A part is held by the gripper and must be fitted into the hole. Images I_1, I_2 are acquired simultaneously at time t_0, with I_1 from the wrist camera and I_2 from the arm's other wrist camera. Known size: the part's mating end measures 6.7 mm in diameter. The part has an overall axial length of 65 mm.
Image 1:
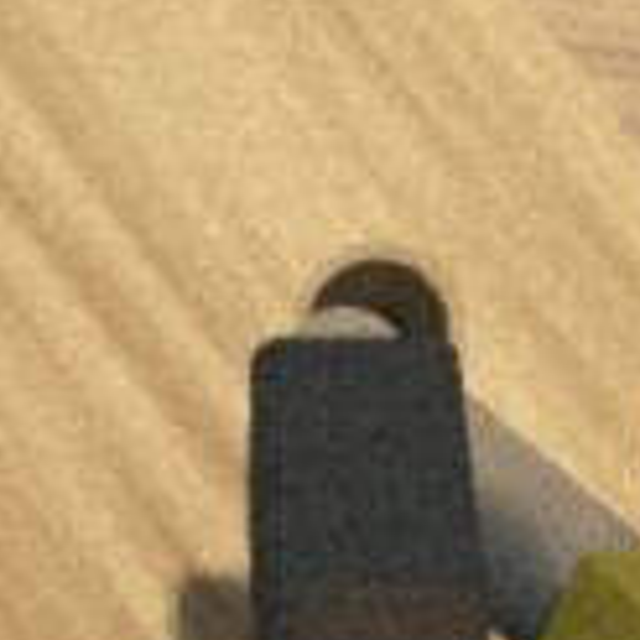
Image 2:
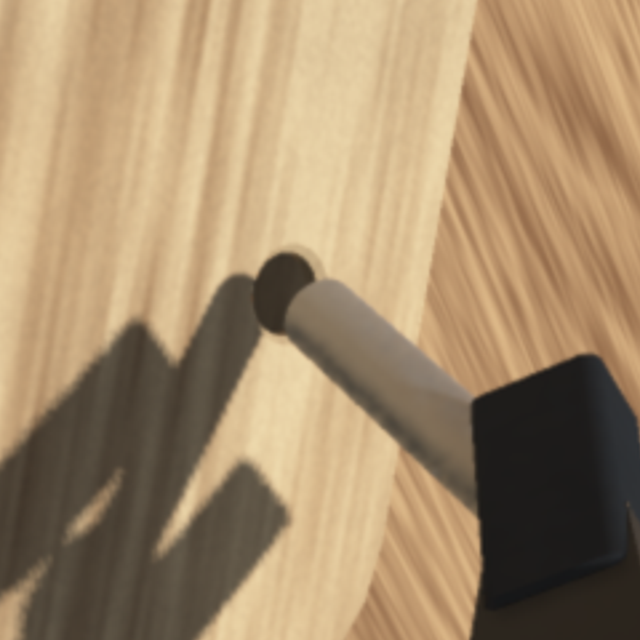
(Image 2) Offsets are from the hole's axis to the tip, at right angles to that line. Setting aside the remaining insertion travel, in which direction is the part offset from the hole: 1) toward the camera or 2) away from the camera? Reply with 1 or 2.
1

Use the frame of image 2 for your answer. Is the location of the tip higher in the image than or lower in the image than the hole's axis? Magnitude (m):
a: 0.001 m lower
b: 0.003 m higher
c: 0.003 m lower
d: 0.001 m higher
a

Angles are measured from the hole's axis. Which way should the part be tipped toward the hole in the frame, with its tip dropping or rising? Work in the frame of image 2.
dropping

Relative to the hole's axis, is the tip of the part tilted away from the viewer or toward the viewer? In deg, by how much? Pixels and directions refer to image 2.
5 degrees away

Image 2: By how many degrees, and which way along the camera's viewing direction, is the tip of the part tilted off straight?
5° away from the camera
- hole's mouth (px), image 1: (380, 326)
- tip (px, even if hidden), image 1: (337, 370)
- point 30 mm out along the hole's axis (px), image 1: (432, 227)
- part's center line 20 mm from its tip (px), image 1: (436, 462)
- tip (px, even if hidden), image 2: (315, 310)
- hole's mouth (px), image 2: (290, 294)
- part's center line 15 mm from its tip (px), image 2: (407, 395)
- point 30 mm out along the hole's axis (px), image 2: (537, 334)
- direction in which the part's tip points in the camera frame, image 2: [-0.50, -0.48, 0.72]
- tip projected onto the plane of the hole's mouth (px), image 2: (251, 300)
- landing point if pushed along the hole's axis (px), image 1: (326, 392)
